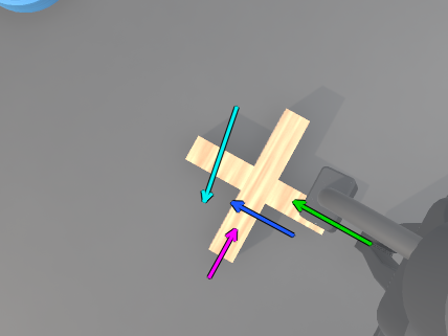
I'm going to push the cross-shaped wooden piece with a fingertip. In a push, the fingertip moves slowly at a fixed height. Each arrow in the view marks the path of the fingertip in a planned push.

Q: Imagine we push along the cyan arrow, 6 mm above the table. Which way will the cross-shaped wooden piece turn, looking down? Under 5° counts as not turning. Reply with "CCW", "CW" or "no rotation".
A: CCW
